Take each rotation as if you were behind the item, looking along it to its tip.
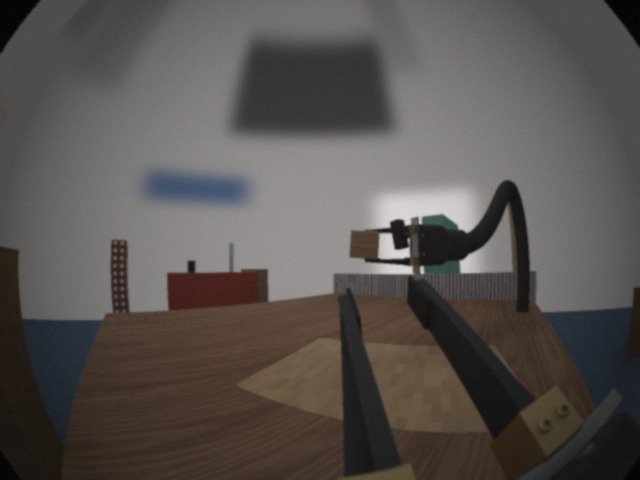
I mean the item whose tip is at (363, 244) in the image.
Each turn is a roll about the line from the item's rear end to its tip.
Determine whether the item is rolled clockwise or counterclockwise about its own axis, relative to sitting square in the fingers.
Counterclockwise
